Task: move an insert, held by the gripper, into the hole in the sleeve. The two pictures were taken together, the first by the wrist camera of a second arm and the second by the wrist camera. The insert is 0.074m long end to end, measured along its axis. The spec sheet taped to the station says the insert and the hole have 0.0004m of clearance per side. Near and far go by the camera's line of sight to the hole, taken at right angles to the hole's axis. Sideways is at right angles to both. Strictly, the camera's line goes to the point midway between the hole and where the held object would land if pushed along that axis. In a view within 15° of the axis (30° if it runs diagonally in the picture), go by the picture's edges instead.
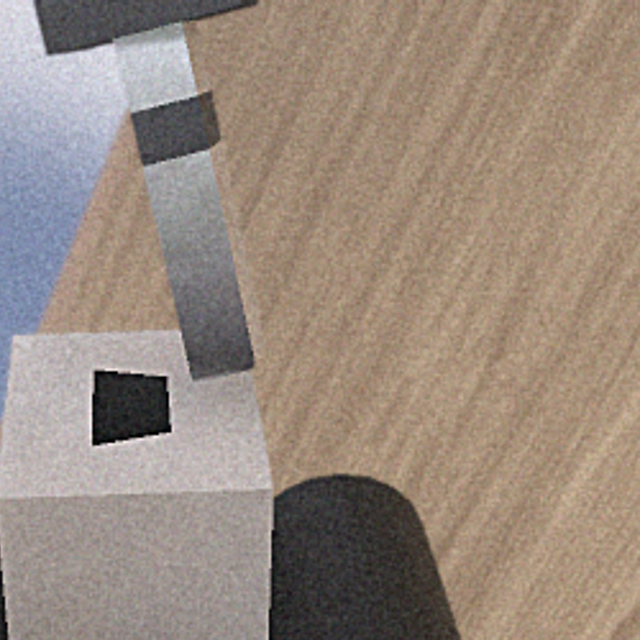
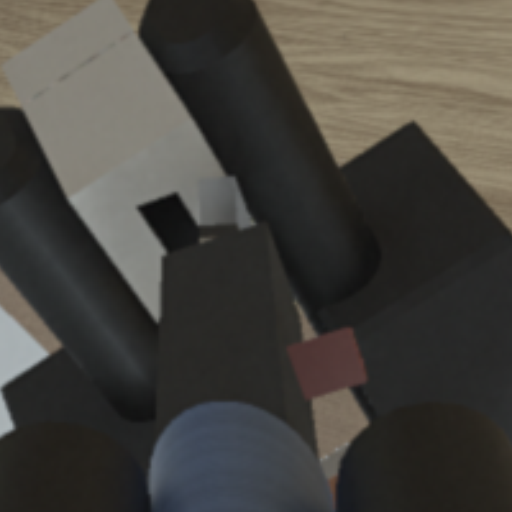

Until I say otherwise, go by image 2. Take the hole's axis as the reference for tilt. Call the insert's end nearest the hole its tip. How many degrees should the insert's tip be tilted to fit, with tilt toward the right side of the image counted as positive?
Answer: -12°
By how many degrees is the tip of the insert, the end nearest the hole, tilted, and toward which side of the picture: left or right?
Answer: 12° to the right
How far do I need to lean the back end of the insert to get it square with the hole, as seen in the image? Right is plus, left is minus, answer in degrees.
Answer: 12°
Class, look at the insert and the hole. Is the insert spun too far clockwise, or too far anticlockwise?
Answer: clockwise
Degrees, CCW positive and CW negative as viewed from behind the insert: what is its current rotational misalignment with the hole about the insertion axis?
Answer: -9°
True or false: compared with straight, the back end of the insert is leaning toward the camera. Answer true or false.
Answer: true
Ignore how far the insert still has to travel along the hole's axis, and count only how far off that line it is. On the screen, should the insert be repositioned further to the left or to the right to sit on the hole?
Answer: It should be repositioned further to the left.
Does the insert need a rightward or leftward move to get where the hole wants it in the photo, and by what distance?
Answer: Leftward, 4.6 mm
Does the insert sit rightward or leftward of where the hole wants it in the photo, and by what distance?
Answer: Rightward, 4.6 mm
